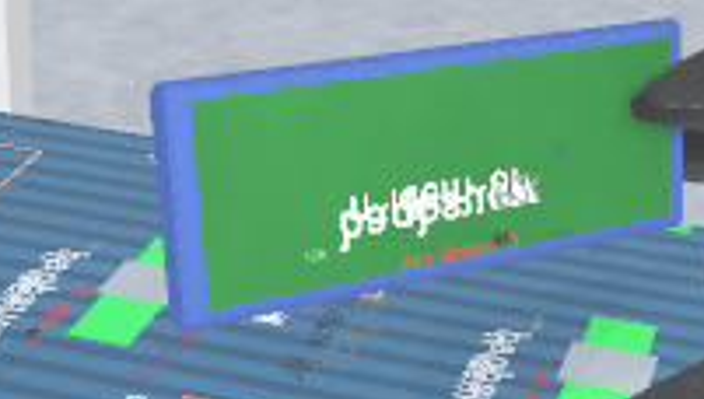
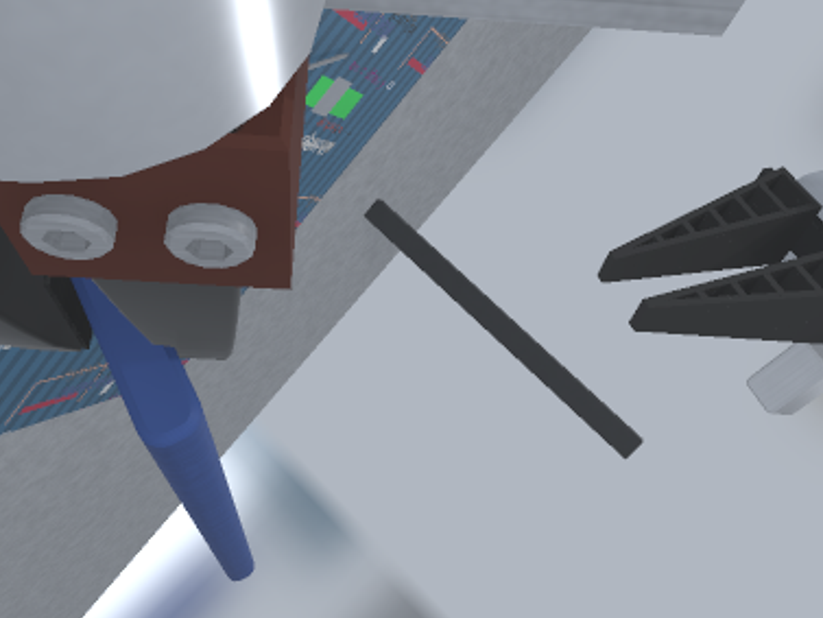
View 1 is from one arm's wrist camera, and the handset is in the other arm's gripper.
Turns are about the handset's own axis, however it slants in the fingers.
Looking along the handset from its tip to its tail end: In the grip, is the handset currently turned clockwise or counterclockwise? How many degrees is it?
clockwise, 31 degrees
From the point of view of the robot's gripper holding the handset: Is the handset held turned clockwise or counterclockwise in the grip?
counterclockwise
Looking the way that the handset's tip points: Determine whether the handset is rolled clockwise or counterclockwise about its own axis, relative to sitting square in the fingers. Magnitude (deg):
counterclockwise, 31 degrees
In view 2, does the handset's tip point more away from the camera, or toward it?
away
